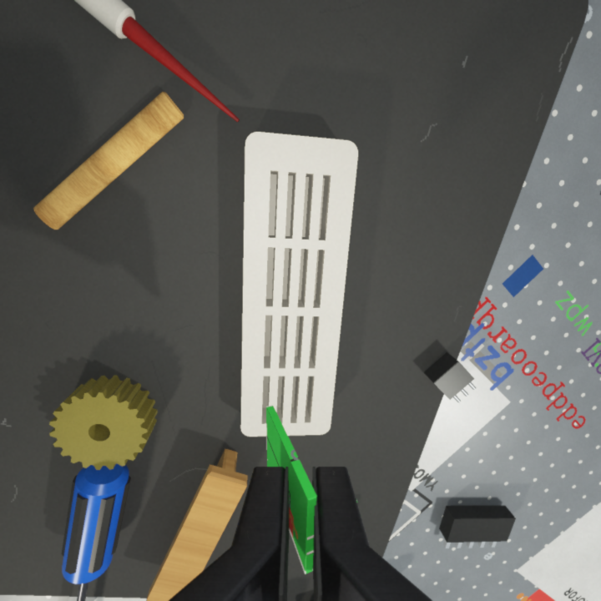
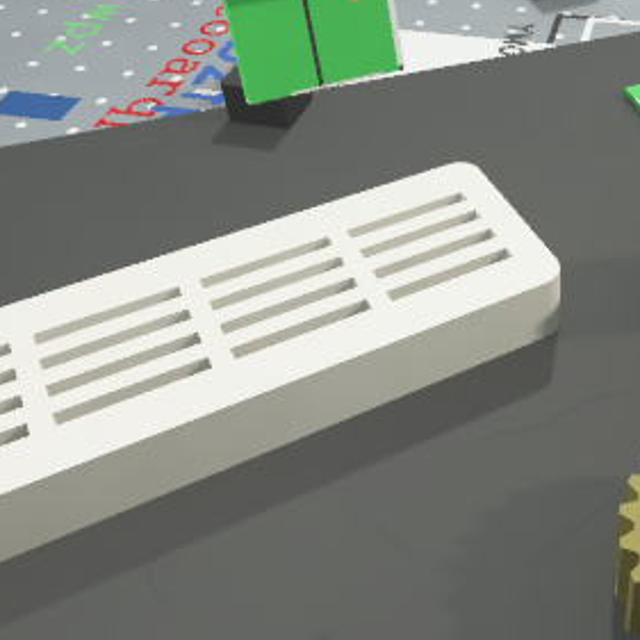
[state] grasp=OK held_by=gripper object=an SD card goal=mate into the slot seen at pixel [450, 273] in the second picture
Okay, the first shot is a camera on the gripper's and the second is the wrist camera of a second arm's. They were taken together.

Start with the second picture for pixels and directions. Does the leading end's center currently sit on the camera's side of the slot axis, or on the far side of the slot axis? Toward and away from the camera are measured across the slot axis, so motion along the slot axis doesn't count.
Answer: camera's side

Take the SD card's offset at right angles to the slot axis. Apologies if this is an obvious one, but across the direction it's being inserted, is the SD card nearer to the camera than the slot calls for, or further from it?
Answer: nearer

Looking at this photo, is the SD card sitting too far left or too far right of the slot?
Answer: It's sitting too far left.

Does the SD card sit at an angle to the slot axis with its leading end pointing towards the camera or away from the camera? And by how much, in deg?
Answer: towards, 15°

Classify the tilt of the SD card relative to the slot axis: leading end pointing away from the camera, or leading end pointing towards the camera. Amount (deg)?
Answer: towards, 15°

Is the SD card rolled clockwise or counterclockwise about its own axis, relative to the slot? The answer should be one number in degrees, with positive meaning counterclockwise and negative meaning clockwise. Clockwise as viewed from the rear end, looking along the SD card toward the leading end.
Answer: 3
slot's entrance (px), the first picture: [265, 400]
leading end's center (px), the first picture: [269, 437]
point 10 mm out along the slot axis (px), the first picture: [266, 413]
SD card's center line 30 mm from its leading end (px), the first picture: [307, 529]
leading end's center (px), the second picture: [328, 85]
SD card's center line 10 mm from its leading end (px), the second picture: [315, 17]
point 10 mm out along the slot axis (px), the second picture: [446, 232]
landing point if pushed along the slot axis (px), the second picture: [368, 303]
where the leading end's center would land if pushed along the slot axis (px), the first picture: [267, 368]
